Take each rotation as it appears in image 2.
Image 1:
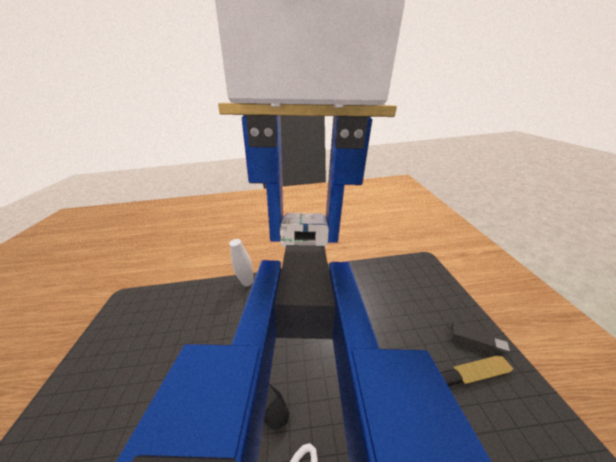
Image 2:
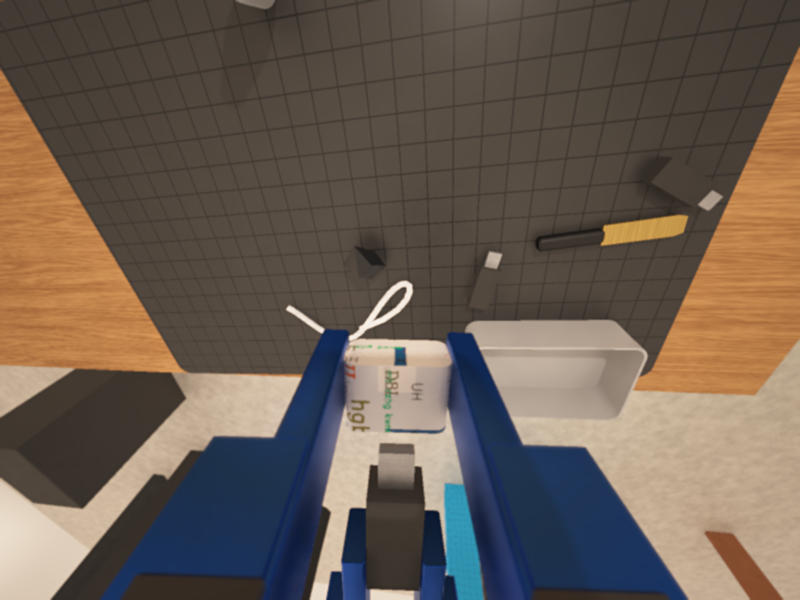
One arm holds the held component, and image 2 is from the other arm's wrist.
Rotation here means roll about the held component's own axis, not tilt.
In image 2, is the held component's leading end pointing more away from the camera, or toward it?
toward
